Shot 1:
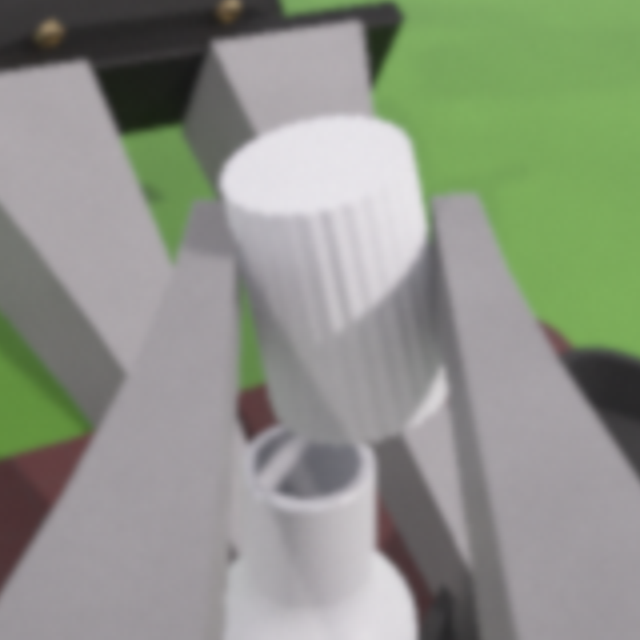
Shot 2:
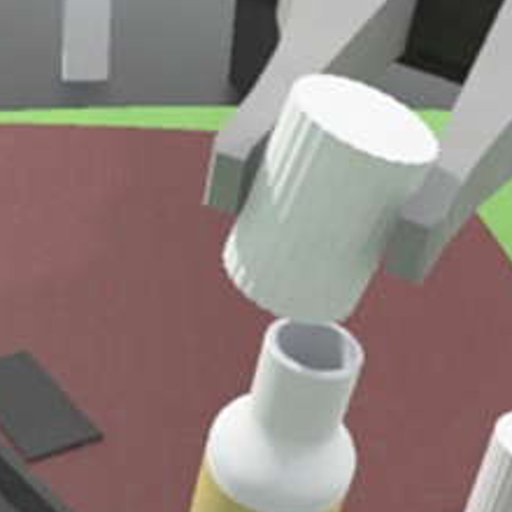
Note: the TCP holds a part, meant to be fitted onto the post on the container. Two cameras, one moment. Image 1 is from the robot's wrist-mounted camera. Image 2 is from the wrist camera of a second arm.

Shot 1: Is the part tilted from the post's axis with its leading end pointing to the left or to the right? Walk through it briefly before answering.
Leading end at [362, 383]
20 mm back along its center line: [326, 214]
If it were straight, that would be at [360, 210]
The difference has a component of 34.6 px to the left
At about 10.01 px/mm, that's 34.6 / 10.01 = 3.5 mm
Its back end leans asin(3.5 / 20) = 10° that way, so its leading end points to the right
Answer: right
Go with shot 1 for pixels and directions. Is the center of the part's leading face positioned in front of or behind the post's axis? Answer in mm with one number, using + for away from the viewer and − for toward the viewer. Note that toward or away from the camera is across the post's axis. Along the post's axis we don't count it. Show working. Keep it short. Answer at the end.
Shot 1: leading end at [362, 383], post at [307, 462]
Shot 2: leading end at [290, 276], post at [315, 344]
Let g be the gap along the axis, d the offset away from shot 1's camera, and s the offset to the right in shot 1
s ≈ 5.8 mm
In shot 1 it looks 7.4 mm out along the axis: 0.79 g + 0.62 d - 0.01 s = 7.4
In shot 2 it looks 7.8 mm out along the axis: 0.82 g - 0.57 d + 0.09 s = 7.8
Solving: g = 9.1 mm, d = 0.4 mm
Answer: 0.4
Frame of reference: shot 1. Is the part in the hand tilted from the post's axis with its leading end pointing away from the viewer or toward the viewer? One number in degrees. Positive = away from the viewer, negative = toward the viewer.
0
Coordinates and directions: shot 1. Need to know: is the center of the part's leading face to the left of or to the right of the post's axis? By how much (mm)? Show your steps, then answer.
Leading end at [362, 383], post at [307, 462]
Gap along the axis ≈ 9.2 mm
Pushed straight on, it lands at [362, 458]
Its miss has a component of 55.5 px to the right
Scale that way ≈ 9.52 px/mm
Offset = 55.5 / 9.52 = 5.8 mm
Answer: right, 5.8 mm
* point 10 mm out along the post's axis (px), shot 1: [305, 379]
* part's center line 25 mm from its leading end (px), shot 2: [364, 122]
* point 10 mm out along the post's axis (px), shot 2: [332, 286]
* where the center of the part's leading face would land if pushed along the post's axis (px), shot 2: [276, 330]
